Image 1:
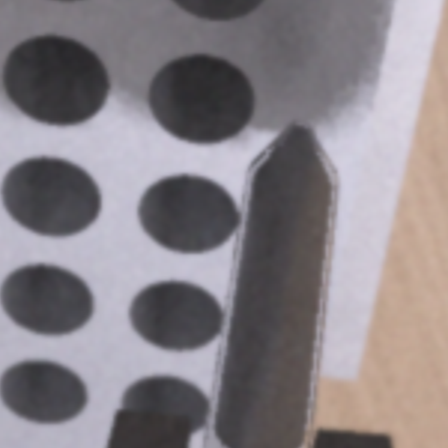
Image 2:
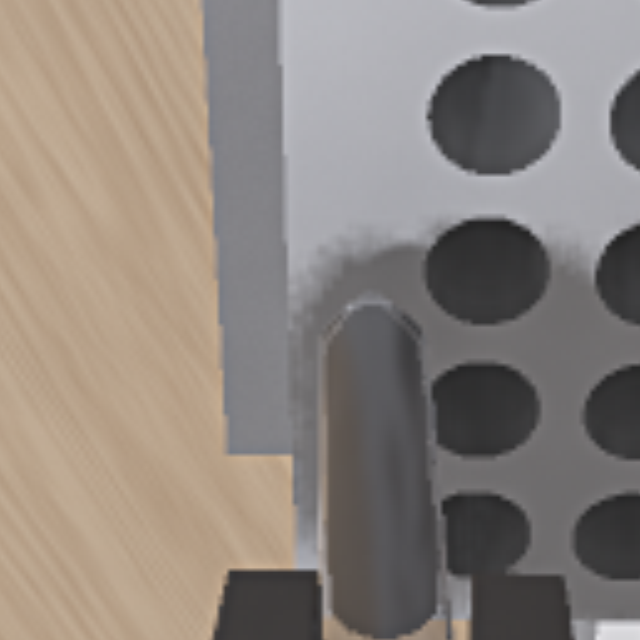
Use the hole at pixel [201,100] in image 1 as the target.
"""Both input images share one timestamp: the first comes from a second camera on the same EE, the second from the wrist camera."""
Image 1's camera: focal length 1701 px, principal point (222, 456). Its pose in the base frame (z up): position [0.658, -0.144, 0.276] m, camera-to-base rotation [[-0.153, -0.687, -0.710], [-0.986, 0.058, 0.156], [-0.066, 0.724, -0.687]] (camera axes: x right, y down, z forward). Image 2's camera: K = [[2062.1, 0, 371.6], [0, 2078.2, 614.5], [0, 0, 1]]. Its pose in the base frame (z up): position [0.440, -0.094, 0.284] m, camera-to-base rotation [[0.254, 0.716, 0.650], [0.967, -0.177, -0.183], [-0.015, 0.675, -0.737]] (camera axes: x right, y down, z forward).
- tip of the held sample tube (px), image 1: (299, 128)
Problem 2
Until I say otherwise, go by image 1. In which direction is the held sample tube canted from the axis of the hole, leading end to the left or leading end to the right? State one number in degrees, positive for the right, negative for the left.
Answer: 3
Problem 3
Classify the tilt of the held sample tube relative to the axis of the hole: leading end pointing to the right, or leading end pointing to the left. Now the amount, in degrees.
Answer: right, 3°
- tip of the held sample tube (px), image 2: (370, 302)
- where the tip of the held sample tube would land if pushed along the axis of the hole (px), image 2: (370, 278)
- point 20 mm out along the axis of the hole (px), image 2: (492, 396)
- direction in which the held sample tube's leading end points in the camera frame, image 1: [0.11, -0.76, 0.64]
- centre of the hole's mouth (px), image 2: (487, 272)
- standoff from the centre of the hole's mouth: 4.1 mm
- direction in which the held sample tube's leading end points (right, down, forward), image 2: [-0.03, -0.63, 0.78]
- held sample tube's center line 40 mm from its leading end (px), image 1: (264, 391)
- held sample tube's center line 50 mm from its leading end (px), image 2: (386, 636)
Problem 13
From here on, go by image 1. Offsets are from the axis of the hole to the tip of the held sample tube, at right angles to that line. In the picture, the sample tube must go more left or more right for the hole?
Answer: More left
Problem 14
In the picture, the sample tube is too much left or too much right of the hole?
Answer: Too much right
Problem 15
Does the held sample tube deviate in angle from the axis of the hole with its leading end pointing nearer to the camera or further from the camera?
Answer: nearer
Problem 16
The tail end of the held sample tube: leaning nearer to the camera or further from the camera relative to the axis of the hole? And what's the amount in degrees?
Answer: further, 4°
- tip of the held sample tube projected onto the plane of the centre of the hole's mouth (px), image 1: (301, 106)
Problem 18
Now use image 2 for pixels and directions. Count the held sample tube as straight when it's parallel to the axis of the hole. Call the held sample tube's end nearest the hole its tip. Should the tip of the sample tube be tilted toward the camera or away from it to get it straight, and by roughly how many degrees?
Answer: Toward the camera, 4°
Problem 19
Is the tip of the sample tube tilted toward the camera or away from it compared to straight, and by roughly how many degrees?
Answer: Away from the camera, 4°
